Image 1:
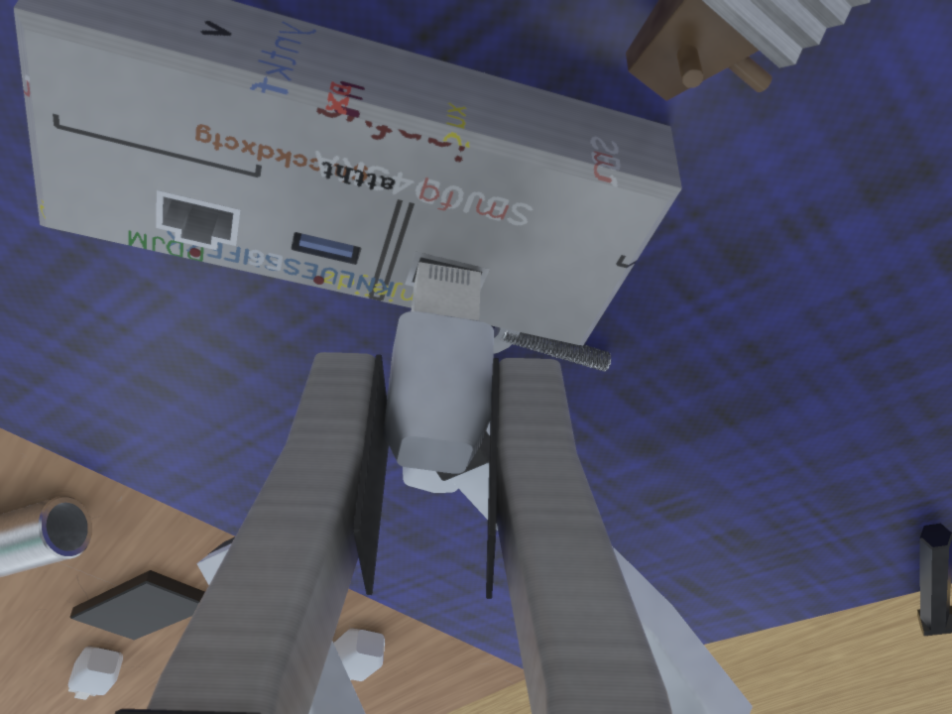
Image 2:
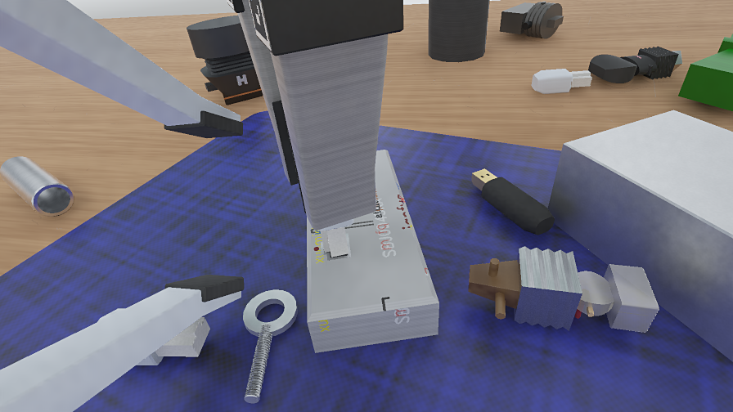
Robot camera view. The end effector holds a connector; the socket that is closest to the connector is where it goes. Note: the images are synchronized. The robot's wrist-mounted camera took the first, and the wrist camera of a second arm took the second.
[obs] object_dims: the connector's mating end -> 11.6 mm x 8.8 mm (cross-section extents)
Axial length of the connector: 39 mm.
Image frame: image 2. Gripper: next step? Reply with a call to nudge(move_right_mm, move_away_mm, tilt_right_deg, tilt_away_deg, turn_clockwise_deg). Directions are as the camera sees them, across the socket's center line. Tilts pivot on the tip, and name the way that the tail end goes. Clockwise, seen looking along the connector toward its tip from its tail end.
nudge(0.1, 0.1, 0, 0, 5)
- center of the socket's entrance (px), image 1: [446, 276]
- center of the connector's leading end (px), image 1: [447, 278]
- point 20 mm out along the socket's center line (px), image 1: [441, 359]
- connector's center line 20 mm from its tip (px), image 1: [441, 361]
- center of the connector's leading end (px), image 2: [337, 245]
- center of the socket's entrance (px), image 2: [338, 246]
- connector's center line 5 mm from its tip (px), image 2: [336, 236]
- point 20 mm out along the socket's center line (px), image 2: [331, 205]
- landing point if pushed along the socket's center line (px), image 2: [337, 246]
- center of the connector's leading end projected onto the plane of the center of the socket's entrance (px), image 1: [447, 277]
